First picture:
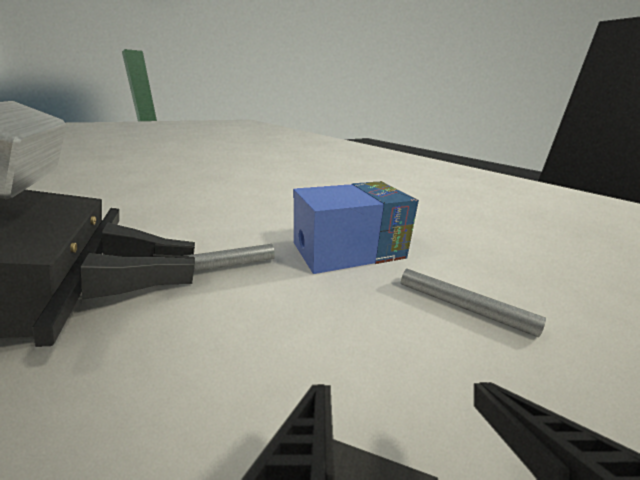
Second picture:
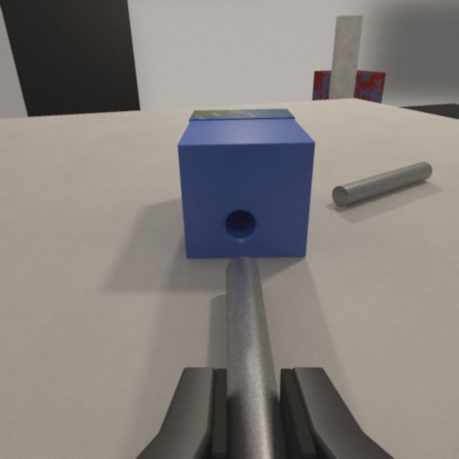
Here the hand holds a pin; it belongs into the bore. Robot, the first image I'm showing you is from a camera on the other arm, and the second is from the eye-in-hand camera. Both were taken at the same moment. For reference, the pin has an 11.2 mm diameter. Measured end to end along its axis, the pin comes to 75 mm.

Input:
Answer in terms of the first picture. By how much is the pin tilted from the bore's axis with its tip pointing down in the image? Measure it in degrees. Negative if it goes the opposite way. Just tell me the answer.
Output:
0

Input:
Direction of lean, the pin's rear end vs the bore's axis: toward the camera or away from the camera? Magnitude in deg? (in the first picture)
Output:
Toward, 1 degree

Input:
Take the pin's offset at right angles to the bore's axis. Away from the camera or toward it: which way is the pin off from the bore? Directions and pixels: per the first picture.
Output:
away
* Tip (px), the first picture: (272, 251)
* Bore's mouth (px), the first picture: (301, 239)
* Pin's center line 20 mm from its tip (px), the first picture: (244, 255)
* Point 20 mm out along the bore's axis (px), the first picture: (274, 242)
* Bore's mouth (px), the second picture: (240, 226)
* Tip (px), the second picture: (242, 270)
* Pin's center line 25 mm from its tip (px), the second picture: (246, 318)
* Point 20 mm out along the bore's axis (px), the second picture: (242, 251)
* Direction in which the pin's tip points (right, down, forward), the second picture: [-0.01, -0.44, 0.90]
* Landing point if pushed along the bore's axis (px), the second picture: (240, 241)
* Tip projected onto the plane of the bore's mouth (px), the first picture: (301, 247)
